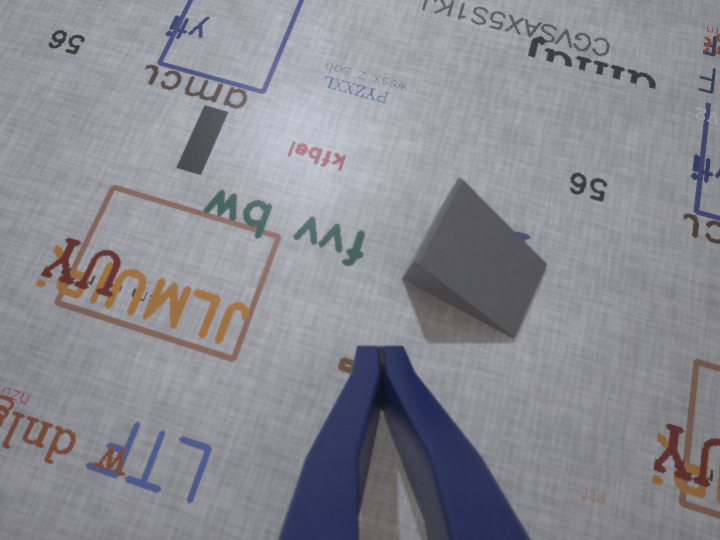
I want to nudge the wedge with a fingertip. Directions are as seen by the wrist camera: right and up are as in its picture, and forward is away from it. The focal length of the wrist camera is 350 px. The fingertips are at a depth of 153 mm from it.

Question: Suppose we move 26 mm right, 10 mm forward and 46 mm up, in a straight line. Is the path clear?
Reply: No

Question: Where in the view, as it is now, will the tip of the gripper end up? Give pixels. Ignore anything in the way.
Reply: [434, 264]
